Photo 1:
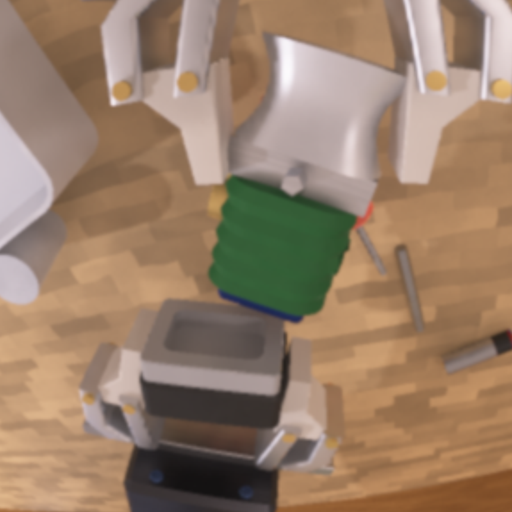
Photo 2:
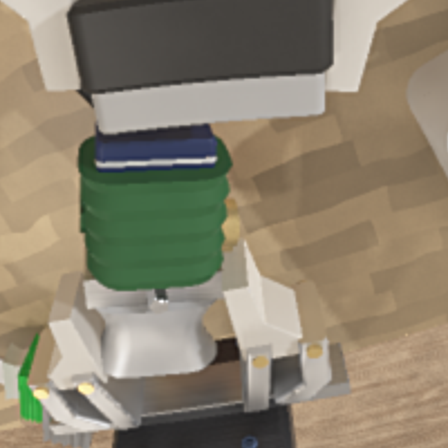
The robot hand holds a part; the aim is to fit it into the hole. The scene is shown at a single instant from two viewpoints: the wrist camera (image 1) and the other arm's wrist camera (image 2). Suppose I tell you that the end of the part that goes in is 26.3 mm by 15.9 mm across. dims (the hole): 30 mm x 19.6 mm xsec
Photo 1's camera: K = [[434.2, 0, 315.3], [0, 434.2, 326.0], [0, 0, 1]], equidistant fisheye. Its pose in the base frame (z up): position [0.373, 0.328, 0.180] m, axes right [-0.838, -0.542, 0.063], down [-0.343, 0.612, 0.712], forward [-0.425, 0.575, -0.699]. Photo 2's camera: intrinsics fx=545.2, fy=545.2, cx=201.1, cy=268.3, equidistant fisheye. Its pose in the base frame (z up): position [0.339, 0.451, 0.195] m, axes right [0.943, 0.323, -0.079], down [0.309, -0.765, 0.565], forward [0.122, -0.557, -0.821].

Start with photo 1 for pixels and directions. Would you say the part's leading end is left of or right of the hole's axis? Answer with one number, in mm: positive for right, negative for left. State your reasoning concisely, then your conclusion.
Tip at [264, 297], hole at [216, 333]
Gap along the axis ≈ 9.6 mm
Pushed straight in, it lands at [262, 321]
Its miss has a component of 45.5 px right
Scale that way ≈ 3.22 px/mm
Offset = 45.5 / 3.22 = 14.1 mm
=> 14.1
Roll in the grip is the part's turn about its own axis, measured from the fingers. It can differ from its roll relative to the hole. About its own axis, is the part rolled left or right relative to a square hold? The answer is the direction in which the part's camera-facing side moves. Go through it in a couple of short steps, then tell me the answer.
Across its tip, its midline runs from [225, 283] to [303, 310]
Square in the fingers, that would run from [224, 287] to [304, 306]
So it's rolled about 10° left
=> left
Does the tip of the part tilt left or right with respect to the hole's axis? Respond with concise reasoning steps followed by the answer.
Tip at [264, 297]
50 mm back along its center line: [311, 139]
If it were straight, that would be at [281, 133]
The difference has a component of 30.7 px right
At about 4.06 px/mm, that's 30.7 / 4.06 = 7.6 mm
Its back end leans asin(7.6 / 50) = 9° that way, so its tip points left
=> left
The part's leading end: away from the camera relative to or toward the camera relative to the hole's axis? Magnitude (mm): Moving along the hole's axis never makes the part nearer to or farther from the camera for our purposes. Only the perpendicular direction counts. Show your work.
Photo 1: tip at [264, 297], hole at [216, 333]
Photo 2: tip at [154, 125], hole at [210, 92]
Let g be the gap along the axis, d the offset away from photo 1's camera, and s the offset to the right in photo 1
s ≈ 14.1 mm
In photo 1 it looks 10.8 mm out along the axis: 0.75 g + 0.66 d - 0.05 s = 10.8
In photo 2 it looks 6.0 mm out along the axis: 0.93 g - 0.36 d - 0.04 s = 6.0
Solving: g = 9.6 mm, d = 6.5 mm
=> away, 6.5 mm
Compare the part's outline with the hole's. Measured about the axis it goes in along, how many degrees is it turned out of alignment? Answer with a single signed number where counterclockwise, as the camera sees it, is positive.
-10 degrees
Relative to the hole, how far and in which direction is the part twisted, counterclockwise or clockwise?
It's twisted 10° clockwise.
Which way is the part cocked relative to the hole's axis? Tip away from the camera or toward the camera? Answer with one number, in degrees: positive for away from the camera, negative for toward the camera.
1
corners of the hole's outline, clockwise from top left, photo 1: [176, 308], [267, 318], [262, 361], [160, 349]
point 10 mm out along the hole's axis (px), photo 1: [216, 307]
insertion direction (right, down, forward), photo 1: [-0.14, 0.76, 0.63]
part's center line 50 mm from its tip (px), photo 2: [154, 293]
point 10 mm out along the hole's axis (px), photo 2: [214, 137]
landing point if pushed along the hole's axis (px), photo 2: [147, 86]
